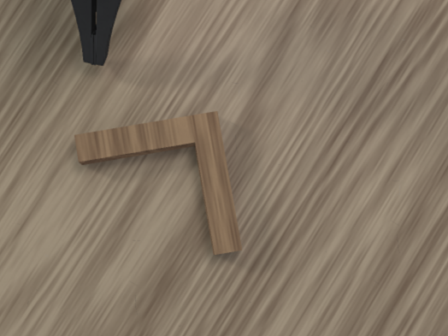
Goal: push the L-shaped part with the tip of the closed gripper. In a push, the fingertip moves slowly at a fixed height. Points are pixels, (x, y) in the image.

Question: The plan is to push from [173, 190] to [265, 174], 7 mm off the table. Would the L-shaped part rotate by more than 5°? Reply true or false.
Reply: true
